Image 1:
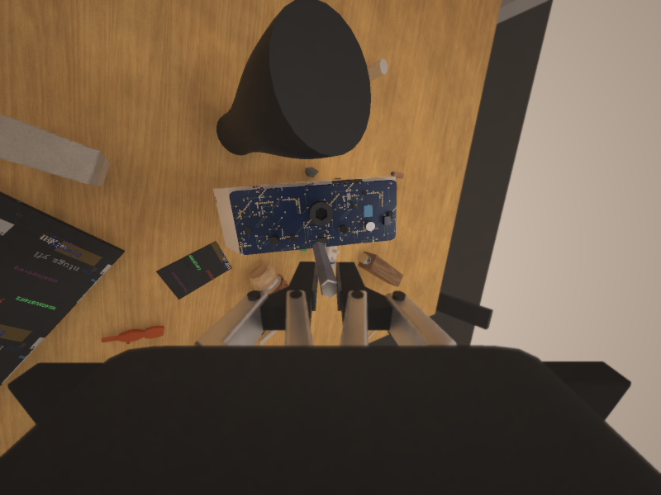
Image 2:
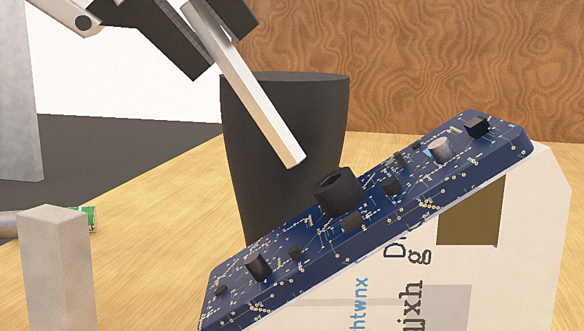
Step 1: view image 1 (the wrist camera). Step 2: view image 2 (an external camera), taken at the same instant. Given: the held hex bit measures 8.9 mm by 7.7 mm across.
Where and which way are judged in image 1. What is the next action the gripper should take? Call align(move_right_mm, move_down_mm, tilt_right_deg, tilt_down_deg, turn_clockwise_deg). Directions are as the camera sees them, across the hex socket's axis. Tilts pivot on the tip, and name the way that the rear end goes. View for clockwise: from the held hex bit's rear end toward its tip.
align(4.1, -20.5, 0, 0, 6)
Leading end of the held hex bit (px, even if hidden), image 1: (318, 247)
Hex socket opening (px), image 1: (321, 214)
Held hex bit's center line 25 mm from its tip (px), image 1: (321, 259)
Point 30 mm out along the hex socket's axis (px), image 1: (325, 221)
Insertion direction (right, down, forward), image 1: [-0.13, -0.30, 0.95]
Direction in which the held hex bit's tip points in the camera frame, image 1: [-0.13, -0.30, 0.95]
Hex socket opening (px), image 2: (330, 180)
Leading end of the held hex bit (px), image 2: (296, 162)
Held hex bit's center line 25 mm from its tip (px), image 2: (255, 101)
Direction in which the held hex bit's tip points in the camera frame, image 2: [0.54, 0.81, 0.23]
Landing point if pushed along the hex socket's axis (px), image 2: (324, 203)
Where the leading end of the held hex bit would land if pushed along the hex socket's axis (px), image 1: (316, 240)
